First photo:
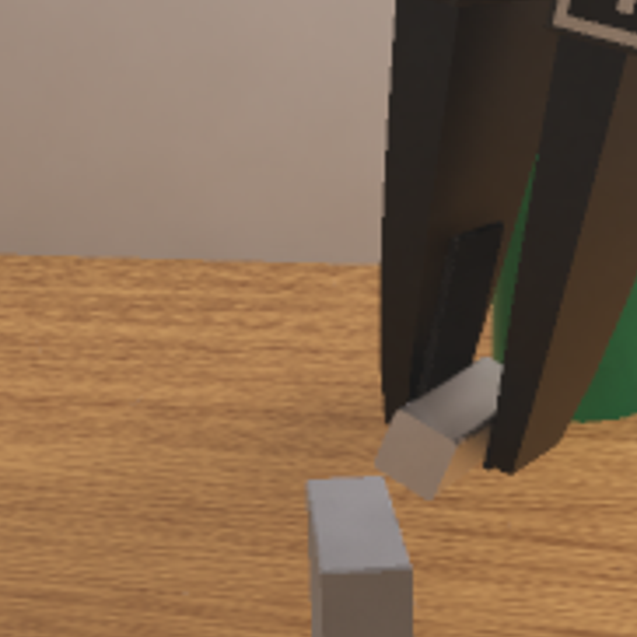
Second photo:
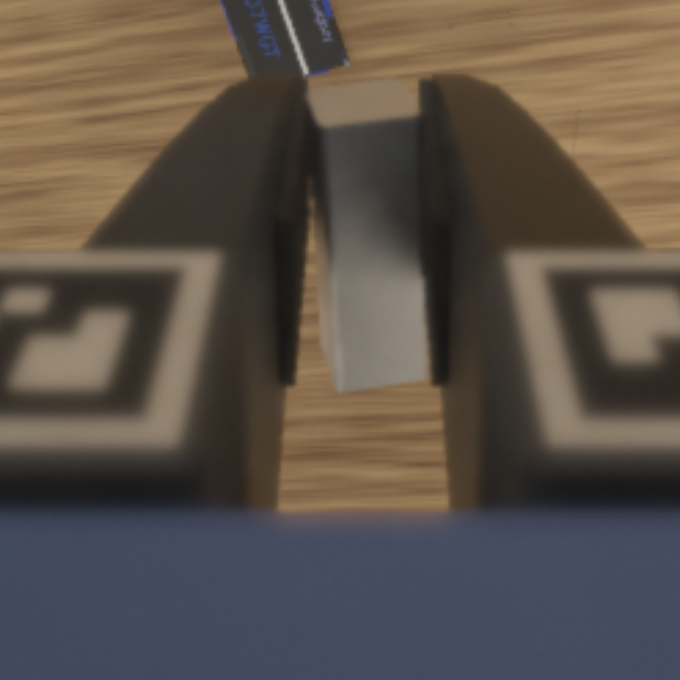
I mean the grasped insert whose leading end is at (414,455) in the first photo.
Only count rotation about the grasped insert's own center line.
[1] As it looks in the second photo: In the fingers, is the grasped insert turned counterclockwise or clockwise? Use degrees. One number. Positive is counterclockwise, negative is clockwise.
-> 12
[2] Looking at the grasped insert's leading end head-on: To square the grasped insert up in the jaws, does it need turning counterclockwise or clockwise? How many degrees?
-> 12° counterclockwise
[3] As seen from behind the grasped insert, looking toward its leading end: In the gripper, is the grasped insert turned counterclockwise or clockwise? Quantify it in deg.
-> 12° counterclockwise
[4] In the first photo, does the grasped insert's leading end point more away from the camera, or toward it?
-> toward
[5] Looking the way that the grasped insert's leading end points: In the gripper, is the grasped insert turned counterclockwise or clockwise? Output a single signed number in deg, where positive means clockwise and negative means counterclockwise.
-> -12
